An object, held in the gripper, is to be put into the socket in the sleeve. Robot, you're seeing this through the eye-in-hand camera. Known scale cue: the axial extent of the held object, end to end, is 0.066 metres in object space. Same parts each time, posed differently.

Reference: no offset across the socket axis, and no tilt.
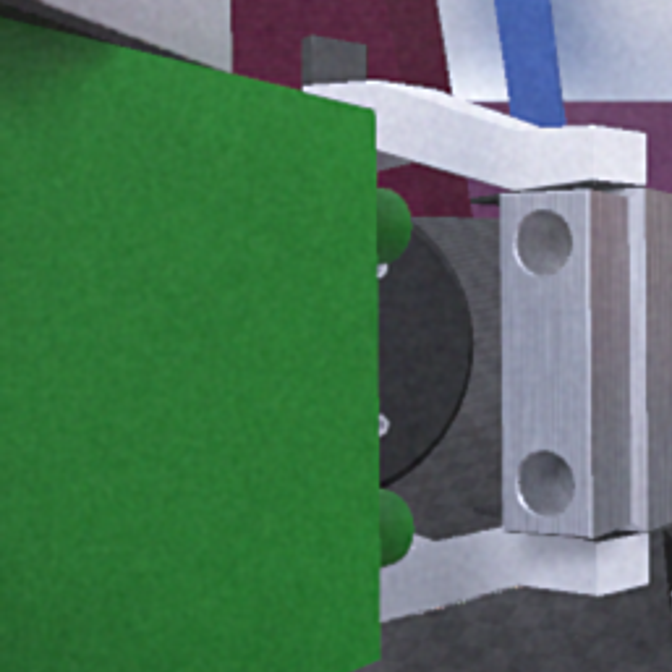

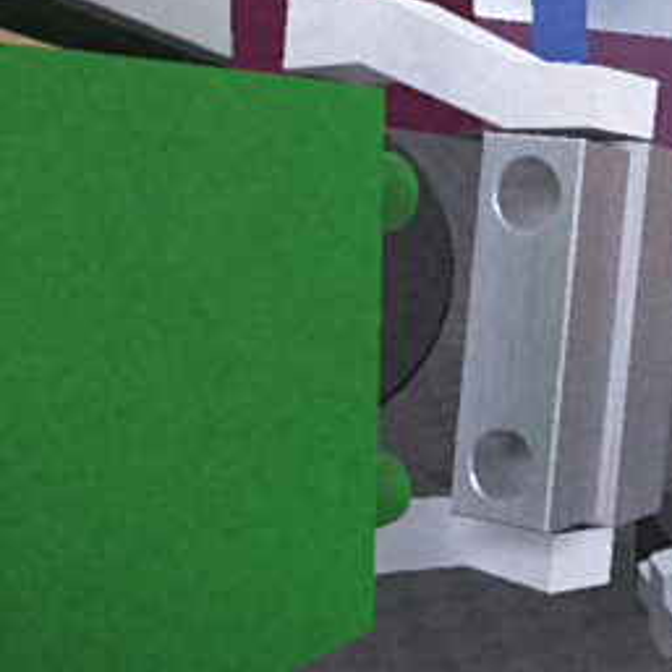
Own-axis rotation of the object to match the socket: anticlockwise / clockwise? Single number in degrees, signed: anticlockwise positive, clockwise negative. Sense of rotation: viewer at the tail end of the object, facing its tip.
+1

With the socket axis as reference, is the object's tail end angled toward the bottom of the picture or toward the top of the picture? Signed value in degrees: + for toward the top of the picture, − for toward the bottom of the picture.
-6

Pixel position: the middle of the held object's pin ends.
[387, 341]

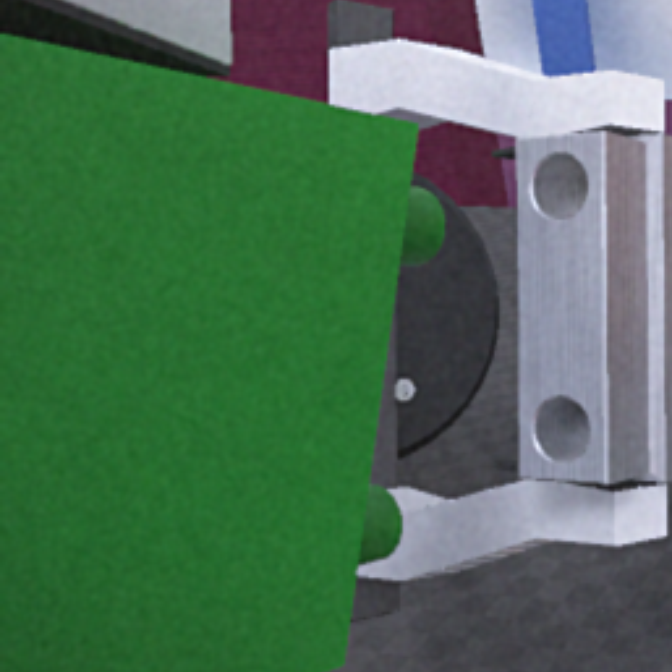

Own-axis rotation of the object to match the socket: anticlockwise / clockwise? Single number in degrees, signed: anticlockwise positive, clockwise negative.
+11

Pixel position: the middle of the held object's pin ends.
[398, 375]

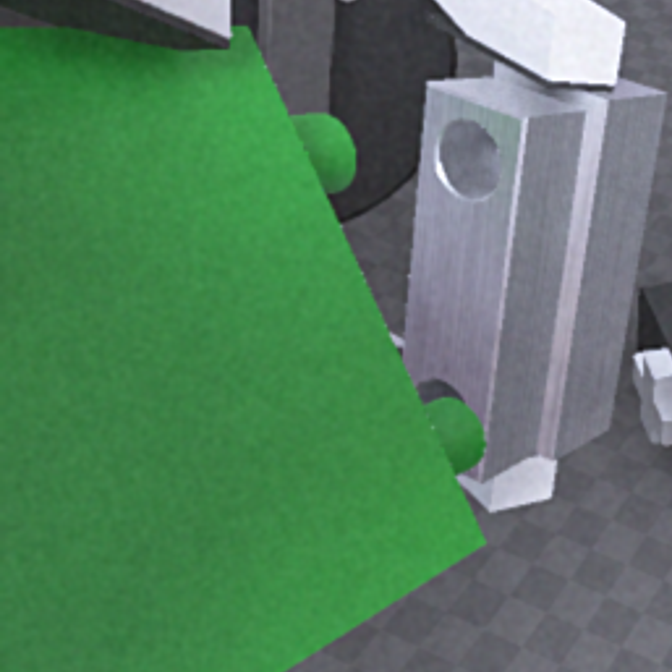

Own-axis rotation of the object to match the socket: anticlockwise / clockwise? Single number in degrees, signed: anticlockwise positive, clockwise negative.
-39

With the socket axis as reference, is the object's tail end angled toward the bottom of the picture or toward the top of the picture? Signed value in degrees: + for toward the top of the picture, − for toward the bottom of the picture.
0

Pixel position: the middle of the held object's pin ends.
[395, 293]

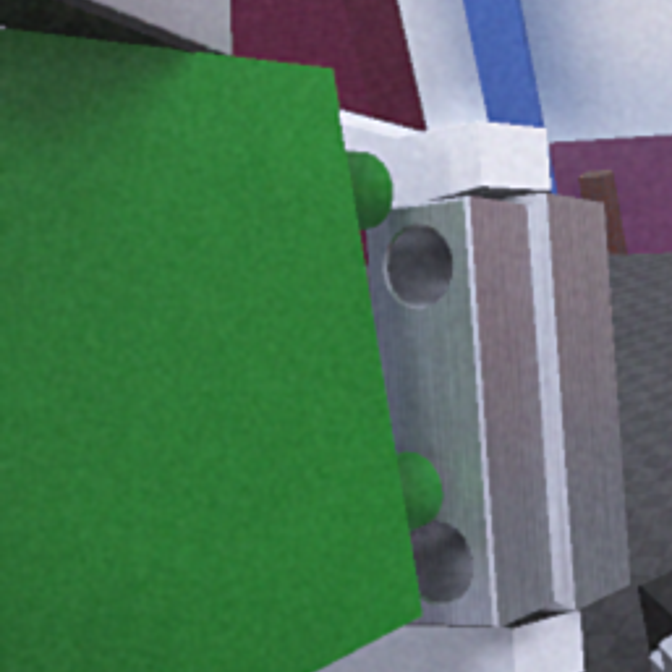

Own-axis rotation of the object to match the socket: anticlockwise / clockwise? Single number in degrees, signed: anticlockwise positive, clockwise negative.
-1

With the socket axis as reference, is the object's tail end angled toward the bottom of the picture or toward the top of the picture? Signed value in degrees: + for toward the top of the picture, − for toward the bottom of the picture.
-6

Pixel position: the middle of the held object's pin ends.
[392, 340]
